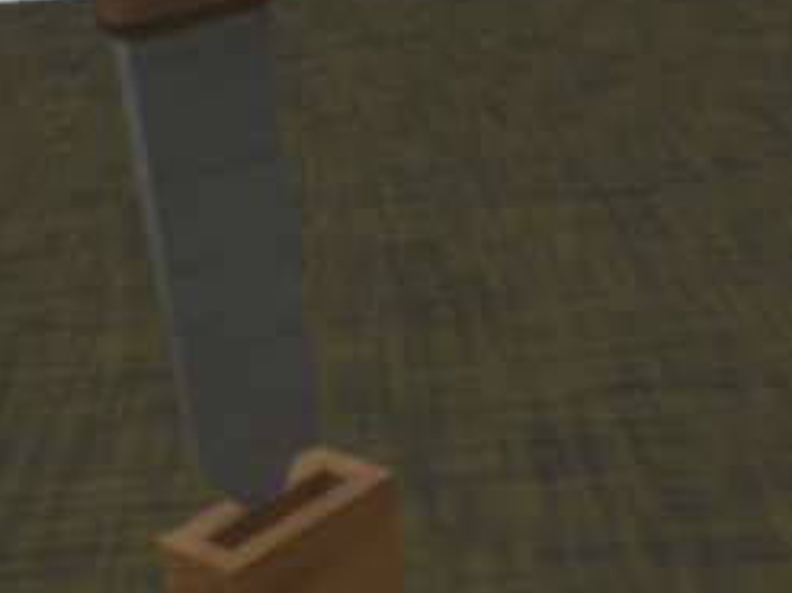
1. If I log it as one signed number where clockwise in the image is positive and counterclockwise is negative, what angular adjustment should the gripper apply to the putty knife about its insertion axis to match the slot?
-4°
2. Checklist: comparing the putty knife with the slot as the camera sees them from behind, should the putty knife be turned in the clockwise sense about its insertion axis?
No
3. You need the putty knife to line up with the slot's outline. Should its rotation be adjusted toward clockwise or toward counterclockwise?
It should be adjusted toward counterclockwise.
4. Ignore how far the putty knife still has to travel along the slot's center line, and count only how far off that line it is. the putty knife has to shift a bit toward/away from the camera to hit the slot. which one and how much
toward, 1.4 mm
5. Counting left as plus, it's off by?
1.9 mm
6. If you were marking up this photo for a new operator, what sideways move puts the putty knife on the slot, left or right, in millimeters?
Right, 1.9 mm
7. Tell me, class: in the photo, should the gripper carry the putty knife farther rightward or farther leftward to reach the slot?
It should carry it farther rightward.
